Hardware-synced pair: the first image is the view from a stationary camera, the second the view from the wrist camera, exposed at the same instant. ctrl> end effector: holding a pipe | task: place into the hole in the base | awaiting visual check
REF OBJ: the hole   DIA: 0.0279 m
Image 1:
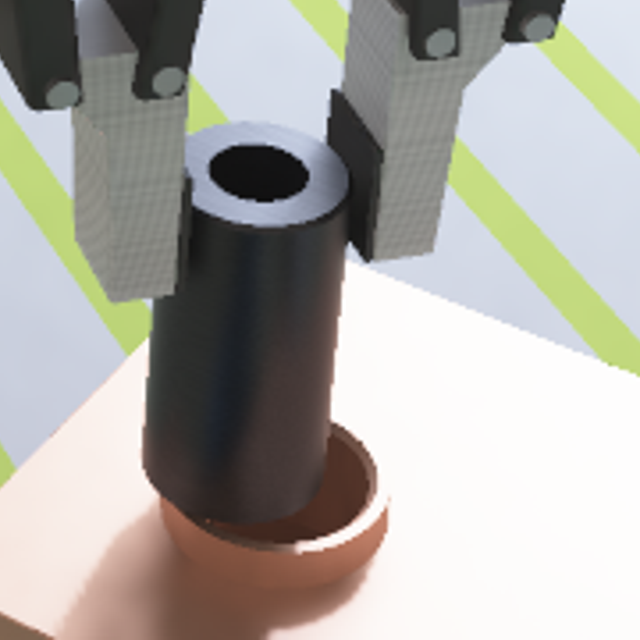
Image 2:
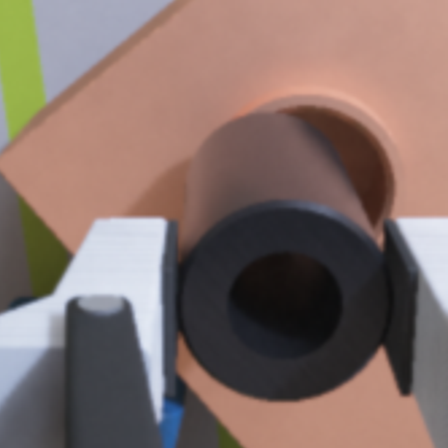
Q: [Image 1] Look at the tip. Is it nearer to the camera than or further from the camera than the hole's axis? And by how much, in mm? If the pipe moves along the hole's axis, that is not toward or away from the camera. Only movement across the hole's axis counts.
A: nearer, 1.8 mm

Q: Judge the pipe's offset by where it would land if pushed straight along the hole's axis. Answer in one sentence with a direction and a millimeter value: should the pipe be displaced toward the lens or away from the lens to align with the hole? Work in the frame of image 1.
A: It should be displaced 1.8 mm away from the lens.

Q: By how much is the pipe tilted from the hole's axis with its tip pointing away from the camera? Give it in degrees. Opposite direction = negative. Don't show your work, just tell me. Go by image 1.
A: -2

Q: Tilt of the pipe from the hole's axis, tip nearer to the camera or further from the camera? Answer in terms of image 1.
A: nearer

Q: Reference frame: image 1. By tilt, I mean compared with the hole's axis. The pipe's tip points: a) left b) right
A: a

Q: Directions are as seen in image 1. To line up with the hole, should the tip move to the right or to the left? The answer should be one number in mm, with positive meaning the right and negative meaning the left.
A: 6.6

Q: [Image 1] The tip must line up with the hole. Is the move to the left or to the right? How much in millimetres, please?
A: right, 6.6 mm

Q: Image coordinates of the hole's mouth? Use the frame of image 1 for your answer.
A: (276, 472)

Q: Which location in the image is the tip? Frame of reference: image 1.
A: (232, 462)

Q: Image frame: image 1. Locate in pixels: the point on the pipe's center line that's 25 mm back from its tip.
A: (244, 326)

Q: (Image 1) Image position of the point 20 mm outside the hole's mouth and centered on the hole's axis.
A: (281, 367)

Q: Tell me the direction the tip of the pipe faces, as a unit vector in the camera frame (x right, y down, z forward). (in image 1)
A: [-0.03, 0.90, 0.43]

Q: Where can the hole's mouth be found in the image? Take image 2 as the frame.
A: (305, 192)

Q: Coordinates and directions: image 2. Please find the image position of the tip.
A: (266, 191)

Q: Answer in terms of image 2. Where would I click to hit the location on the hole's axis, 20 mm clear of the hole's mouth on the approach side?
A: (309, 230)

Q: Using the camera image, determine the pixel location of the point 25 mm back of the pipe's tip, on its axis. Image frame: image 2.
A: (273, 238)

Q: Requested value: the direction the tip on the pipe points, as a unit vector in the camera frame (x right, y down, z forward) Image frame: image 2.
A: [0.00, -0.32, 0.95]

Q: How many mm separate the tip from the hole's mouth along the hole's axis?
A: 2.9 mm

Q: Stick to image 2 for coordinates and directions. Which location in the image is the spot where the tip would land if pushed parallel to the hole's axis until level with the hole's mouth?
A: (266, 186)

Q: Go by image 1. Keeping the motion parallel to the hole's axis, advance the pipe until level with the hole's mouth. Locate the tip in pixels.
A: (231, 477)

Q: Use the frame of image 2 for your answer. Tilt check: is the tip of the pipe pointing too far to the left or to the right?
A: left

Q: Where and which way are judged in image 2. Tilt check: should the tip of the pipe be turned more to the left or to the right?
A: right
